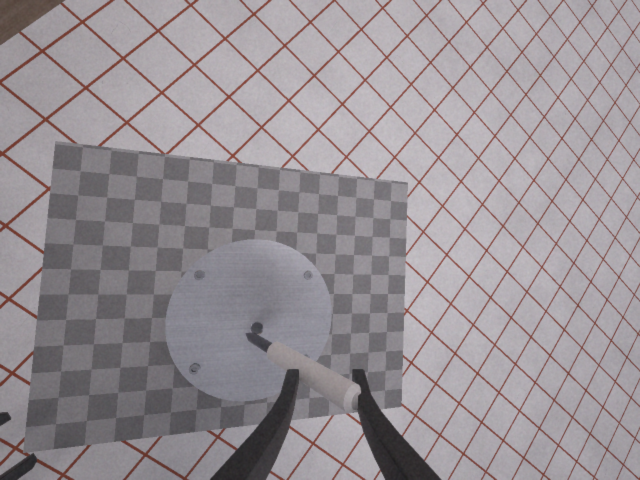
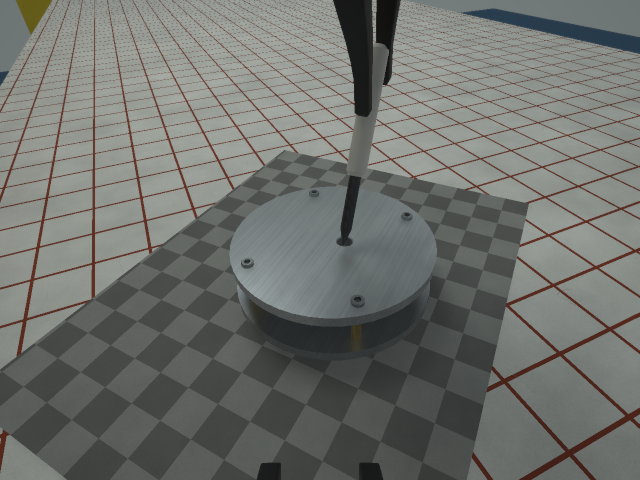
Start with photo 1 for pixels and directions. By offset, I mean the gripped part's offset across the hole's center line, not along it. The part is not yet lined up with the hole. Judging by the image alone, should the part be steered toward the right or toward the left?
Toward the right
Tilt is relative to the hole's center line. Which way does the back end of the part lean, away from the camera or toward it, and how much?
Toward the camera, 6 degrees.
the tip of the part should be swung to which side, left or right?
right
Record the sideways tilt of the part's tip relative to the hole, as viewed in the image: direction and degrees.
Left, 28°
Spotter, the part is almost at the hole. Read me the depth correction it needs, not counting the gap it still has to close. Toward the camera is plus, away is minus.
+3 mm
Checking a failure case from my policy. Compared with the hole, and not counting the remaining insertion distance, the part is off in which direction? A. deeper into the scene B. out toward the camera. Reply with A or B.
A
